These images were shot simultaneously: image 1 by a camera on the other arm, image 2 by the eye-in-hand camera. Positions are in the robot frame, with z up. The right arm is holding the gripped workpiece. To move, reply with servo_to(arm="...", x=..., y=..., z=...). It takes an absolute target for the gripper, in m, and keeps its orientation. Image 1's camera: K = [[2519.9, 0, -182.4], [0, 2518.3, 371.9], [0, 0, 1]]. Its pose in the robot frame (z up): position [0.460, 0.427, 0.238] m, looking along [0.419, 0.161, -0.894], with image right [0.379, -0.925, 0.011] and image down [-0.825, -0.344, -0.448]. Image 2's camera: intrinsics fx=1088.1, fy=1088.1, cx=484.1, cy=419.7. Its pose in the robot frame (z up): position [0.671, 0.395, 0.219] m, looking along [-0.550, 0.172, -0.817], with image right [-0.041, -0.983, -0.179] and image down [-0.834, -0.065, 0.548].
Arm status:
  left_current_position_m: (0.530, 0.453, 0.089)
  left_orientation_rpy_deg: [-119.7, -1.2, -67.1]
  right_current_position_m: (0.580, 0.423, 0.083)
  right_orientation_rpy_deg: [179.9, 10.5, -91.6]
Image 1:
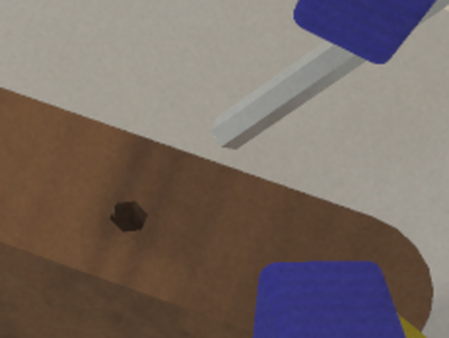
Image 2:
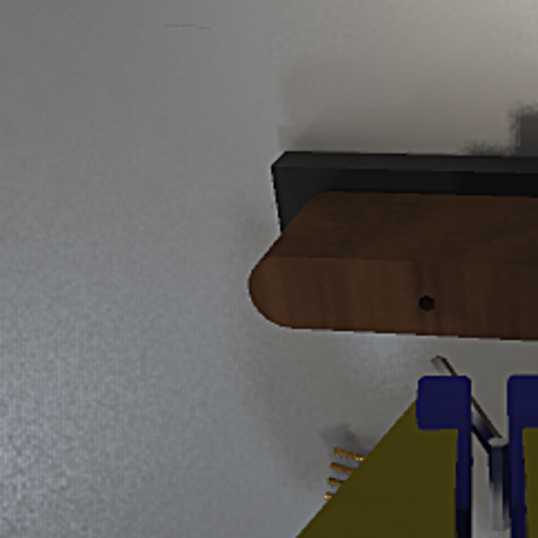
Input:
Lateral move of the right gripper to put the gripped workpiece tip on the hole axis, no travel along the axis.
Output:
servo_to(arm="right", x=0.581, y=0.429, z=0.083)
